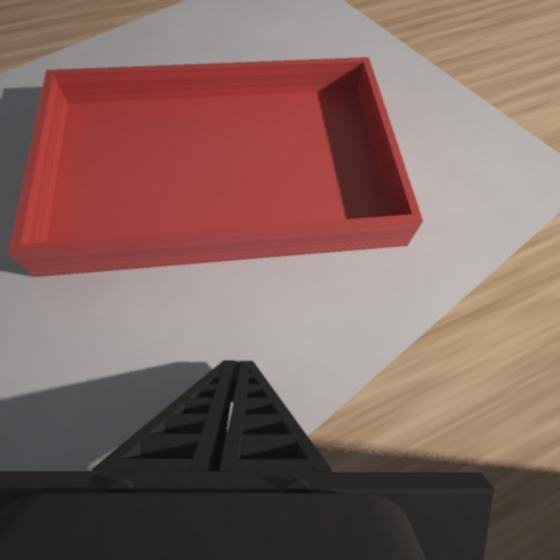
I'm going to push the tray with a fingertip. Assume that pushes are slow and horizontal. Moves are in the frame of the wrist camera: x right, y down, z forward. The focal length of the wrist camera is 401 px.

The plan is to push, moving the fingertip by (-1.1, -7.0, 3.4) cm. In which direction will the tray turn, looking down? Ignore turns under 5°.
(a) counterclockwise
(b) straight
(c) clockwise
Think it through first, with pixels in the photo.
The push goes from (238, 370) to (221, 207).
In the photo, it goes mostly up.
The center of mass is at (221, 161). Projected to the push's height, it's at (220, 154).
The push's line passes through the center of mass.
Pushing up, through the center of mass, slides it with almost no turn.
Answer: b
